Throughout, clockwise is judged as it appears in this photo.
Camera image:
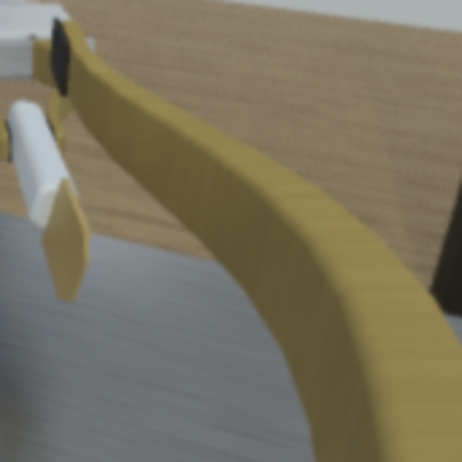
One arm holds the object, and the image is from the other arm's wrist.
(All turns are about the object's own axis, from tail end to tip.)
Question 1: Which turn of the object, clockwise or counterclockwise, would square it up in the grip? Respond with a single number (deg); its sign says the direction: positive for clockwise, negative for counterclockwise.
-16
